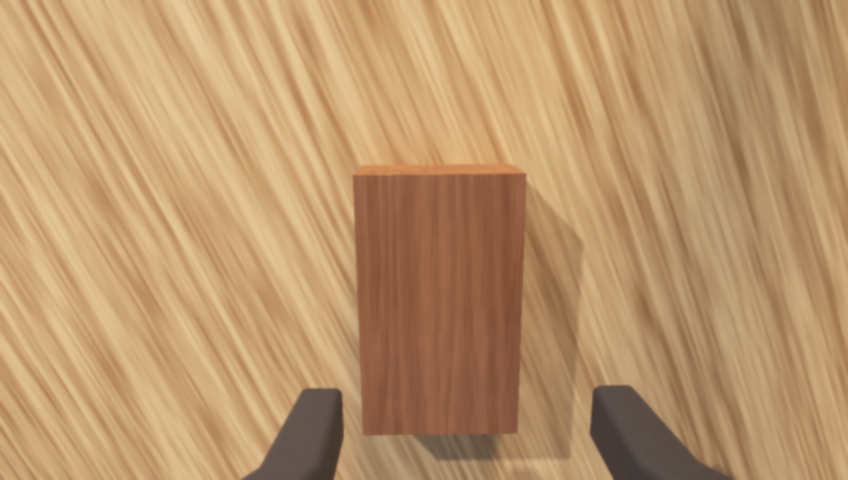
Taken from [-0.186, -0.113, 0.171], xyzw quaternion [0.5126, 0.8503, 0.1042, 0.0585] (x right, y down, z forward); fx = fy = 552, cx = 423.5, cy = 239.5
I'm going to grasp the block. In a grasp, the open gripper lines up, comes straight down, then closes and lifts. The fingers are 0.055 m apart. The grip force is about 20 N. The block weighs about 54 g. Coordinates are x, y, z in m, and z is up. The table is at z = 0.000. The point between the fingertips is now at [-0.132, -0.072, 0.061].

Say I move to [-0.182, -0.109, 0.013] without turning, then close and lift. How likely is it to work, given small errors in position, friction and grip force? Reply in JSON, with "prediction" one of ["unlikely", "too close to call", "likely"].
{"prediction": "unlikely"}

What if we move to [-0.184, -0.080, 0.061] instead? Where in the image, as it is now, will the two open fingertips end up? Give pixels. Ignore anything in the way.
[421, 194] and [694, 192]

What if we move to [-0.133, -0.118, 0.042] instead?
[186, 293] and [410, 291]
